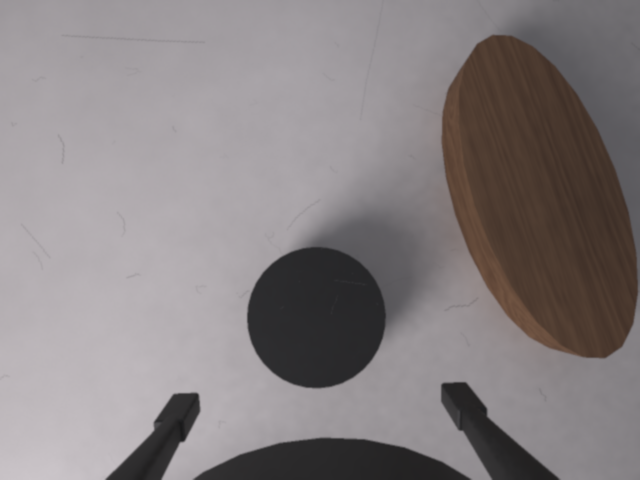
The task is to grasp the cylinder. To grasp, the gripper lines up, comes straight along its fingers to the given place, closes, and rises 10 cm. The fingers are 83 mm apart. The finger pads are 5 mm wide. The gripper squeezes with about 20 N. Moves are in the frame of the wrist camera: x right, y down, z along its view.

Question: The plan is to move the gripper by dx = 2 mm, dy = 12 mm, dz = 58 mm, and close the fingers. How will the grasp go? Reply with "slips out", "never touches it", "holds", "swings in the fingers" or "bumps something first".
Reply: slips out
